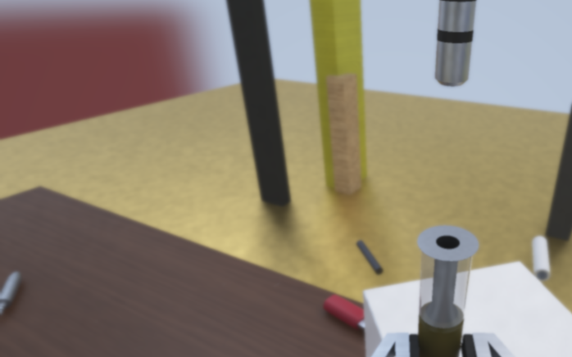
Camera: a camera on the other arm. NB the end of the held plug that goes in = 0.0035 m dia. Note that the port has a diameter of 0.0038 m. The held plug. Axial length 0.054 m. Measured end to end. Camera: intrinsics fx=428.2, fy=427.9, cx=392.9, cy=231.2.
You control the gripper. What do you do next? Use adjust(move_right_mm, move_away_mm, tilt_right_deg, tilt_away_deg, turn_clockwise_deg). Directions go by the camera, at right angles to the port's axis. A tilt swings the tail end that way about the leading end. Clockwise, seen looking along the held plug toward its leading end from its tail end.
adjust(1.2, 9.7, 0, 0, 0)
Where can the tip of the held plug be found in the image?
[451, 83]
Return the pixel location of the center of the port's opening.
[447, 242]
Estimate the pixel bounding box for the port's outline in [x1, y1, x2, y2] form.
[435, 235, 459, 249]
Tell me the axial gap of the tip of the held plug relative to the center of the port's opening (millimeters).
27.2 mm
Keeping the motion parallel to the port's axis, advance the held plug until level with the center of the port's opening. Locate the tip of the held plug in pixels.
[436, 281]
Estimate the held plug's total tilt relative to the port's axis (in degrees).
0 degrees
